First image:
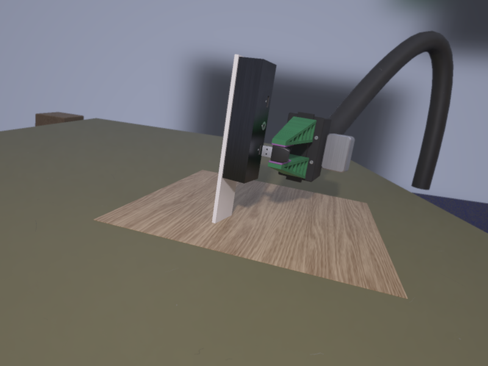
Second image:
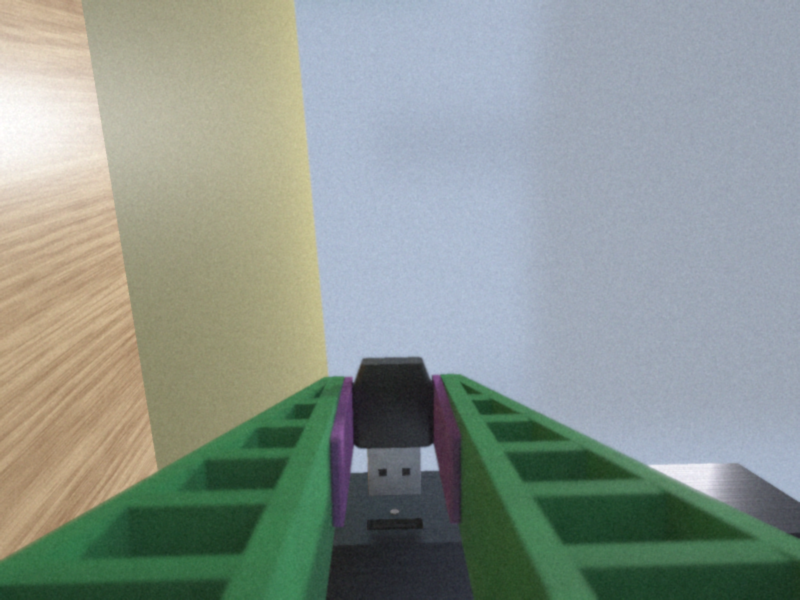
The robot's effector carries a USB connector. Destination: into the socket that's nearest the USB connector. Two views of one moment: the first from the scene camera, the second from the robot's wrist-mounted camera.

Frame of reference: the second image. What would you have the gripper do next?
Tilt the USB connector's rear end 3° away from the camera, pivoting on its tip. Shift the USB connector 5.0 mm toward the camera. Then push it straight in.
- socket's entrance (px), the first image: (260, 149)
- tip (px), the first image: (262, 150)
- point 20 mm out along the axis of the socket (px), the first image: (275, 152)
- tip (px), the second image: (394, 491)
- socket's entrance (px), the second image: (394, 524)
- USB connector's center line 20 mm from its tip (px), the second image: (393, 407)
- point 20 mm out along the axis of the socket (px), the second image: (393, 436)
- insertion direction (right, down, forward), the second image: [0.02, 0.99, 0.10]
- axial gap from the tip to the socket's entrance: 5.4 mm
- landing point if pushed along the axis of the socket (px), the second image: (394, 513)
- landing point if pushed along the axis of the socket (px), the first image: (258, 149)
